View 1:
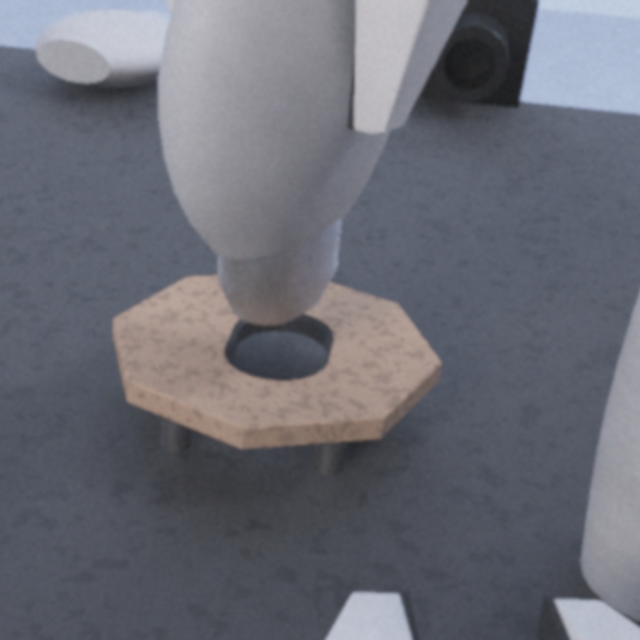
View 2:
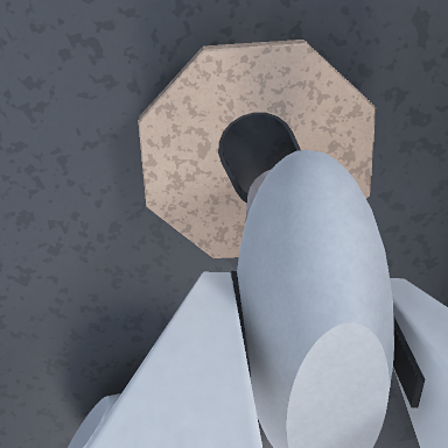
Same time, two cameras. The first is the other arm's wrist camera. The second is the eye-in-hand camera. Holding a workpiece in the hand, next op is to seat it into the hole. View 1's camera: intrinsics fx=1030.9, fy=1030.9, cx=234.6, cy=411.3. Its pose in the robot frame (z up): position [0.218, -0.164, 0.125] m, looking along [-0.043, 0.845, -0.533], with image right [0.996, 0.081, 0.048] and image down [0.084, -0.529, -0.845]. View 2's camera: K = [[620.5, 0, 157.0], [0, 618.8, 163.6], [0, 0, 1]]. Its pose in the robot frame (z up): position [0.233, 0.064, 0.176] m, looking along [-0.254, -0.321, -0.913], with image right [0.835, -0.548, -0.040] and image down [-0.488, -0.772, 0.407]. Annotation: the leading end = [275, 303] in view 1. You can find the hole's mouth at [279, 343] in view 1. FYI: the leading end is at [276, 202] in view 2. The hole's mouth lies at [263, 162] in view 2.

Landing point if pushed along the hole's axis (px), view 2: [270, 182]
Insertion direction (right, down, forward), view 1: [-0.05, 0.84, 0.53]
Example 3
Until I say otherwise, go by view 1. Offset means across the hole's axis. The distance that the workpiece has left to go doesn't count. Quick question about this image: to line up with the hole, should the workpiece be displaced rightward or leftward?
It should be displaced rightward.
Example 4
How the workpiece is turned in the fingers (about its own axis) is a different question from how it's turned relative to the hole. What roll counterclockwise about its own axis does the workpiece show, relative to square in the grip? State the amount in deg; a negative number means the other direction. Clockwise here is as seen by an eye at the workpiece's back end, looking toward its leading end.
0
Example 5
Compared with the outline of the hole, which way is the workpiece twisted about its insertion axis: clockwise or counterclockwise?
It's twisted clockwise.
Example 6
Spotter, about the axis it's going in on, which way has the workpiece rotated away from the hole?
Clockwise
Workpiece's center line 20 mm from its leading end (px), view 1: [283, 191]
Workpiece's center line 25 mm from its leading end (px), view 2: [293, 261]
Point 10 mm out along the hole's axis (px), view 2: [268, 180]
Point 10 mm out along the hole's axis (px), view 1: [284, 293]
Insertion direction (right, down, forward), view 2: [0.04, -0.41, 0.91]
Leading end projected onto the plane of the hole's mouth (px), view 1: [271, 357]
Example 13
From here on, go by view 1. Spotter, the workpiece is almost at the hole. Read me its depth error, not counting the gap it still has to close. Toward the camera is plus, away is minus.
+5.6 mm
